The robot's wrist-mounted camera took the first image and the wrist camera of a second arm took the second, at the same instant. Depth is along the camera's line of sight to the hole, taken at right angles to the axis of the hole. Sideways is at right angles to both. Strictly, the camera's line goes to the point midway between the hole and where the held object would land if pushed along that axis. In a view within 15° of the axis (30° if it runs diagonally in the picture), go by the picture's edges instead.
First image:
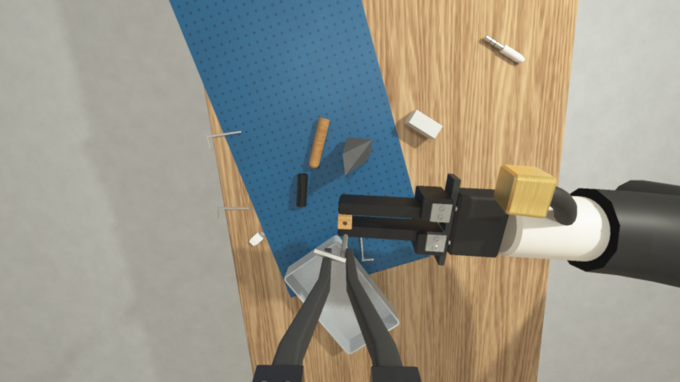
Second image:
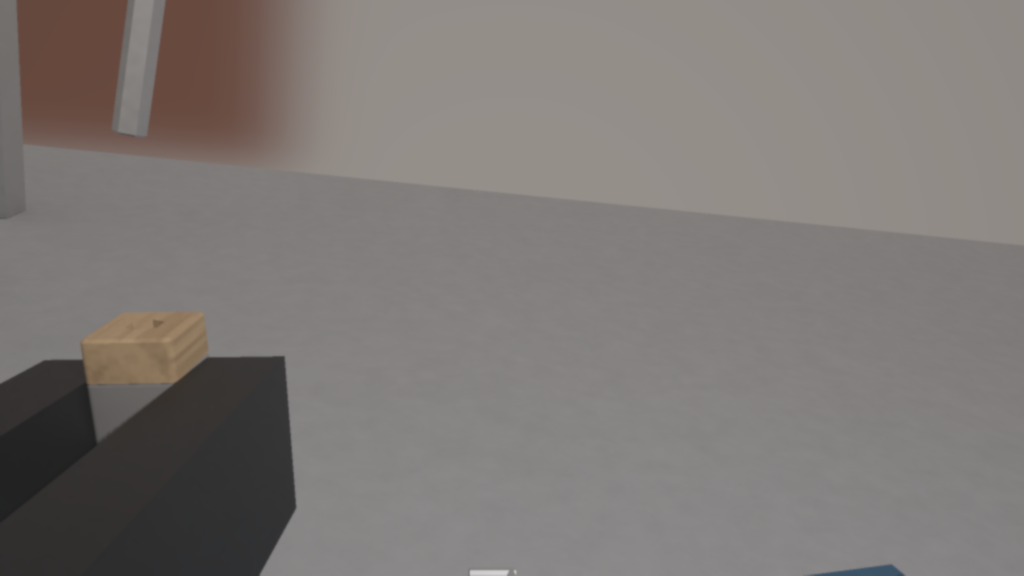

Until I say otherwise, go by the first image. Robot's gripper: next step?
Tilt the grasped object's rear end 3 degrees right and 14 degrees away from the camera, pivoting on its tip. Twist it 15 degrees counterclockwise, as seen from its rear end. Move the grasped object 1 mm left and 2 mm away from the camera. Then push it straight in.
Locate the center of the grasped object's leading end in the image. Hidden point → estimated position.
(345, 236)
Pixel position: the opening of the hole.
(344, 223)
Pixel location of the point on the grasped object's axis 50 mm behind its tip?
(342, 259)
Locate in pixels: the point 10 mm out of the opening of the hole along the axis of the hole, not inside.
(344, 228)
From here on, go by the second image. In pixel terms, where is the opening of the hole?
(144, 324)
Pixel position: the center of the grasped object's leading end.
(129, 134)
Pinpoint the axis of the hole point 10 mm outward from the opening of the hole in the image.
(134, 251)
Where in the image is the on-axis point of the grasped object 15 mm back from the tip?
(145, 11)
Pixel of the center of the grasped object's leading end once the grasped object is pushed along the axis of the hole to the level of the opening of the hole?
(155, 325)
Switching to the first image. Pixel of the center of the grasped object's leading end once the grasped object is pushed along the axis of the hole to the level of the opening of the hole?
(345, 221)
